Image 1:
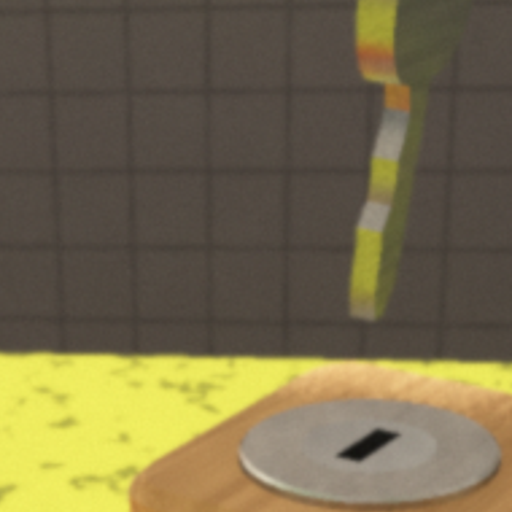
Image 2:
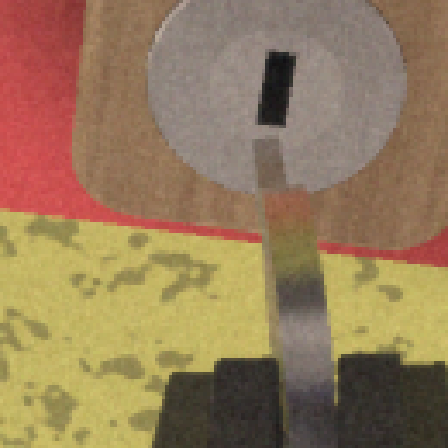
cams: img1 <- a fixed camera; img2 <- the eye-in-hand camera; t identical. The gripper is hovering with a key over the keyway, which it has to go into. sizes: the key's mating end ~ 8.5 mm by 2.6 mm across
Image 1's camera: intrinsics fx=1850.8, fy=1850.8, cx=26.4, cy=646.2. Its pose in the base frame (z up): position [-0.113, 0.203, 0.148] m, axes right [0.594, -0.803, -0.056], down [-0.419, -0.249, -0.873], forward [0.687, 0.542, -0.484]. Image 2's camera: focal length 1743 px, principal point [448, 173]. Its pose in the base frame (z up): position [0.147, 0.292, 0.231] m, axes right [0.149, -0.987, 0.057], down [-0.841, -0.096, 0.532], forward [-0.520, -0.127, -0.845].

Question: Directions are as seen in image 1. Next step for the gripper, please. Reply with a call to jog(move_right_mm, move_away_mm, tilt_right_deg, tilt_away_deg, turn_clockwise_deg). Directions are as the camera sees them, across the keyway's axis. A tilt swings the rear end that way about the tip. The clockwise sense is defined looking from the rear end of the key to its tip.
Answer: jog(0.7, -0.1, -7, -3, 12)
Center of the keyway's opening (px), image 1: [368, 445]
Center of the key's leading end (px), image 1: [366, 315]
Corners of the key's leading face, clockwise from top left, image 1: [350, 315], [358, 309], [381, 315], [374, 320]
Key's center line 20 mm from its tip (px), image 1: [399, 120]
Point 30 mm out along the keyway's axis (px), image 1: [378, 168]
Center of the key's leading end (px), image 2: [265, 163]
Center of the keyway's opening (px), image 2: [276, 89]
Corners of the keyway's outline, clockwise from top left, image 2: [267, 49], [297, 54], [284, 127], [255, 123]
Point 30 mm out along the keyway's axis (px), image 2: [268, 250]
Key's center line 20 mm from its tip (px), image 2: [282, 264]
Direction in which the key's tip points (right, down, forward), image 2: [-0.16, -0.45, 0.88]
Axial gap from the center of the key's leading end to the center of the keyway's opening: 14.6 mm
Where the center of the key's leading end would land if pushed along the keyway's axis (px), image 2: [270, 90]
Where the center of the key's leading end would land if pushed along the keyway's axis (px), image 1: [361, 445]
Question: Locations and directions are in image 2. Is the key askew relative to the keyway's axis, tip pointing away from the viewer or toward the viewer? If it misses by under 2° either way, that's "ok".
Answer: Away
